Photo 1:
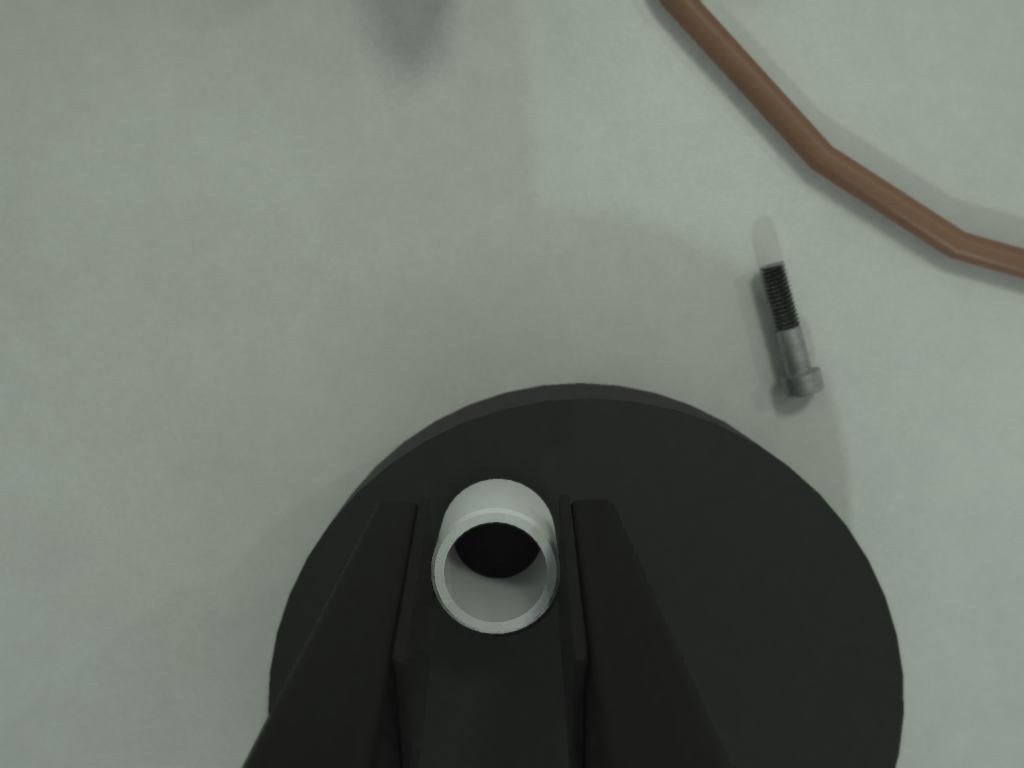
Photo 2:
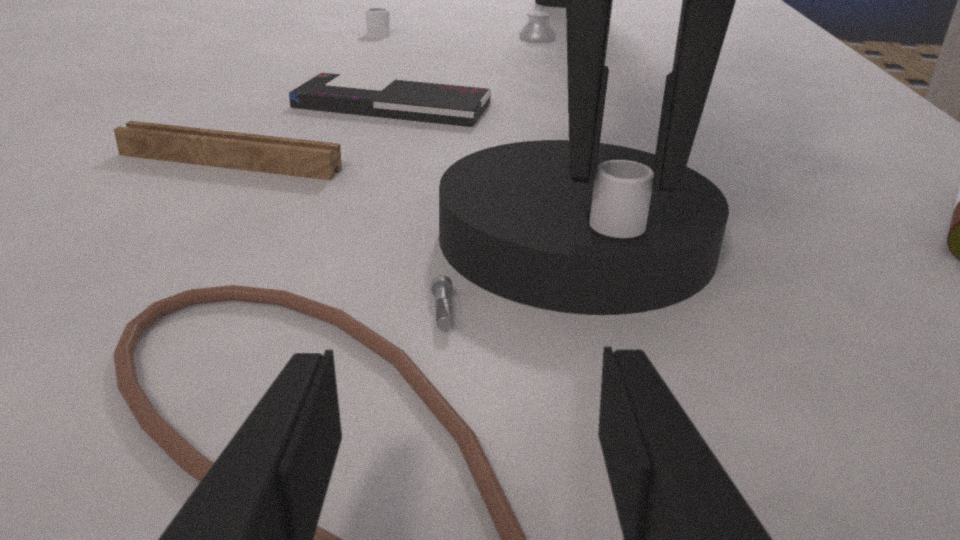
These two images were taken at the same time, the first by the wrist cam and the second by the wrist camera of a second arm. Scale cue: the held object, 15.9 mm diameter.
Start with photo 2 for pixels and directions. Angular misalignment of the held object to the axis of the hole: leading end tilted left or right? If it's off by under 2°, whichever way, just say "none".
none
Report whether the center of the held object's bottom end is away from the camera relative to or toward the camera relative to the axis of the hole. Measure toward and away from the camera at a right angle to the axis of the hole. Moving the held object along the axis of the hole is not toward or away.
toward
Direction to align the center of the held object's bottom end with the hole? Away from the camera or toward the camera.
away
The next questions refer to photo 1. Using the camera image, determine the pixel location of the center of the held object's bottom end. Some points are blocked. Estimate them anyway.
[497, 534]
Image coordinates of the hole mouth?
[499, 574]
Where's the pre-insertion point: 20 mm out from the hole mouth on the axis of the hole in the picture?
[496, 625]
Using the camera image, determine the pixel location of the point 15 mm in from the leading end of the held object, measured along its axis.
[495, 567]
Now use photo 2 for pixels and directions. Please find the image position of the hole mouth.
[617, 220]
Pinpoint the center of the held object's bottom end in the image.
[617, 225]
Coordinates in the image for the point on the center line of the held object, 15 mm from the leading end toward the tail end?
[624, 176]
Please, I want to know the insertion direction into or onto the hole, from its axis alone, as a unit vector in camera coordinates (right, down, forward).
[-0.03, 0.87, 0.49]
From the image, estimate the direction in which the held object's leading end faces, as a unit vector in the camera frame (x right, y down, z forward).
[-0.03, 0.87, 0.49]
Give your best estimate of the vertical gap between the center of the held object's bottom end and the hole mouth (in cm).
0.15 cm
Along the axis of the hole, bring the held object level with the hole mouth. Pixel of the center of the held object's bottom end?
[616, 229]
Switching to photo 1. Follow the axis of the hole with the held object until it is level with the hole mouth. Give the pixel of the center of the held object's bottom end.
[498, 532]
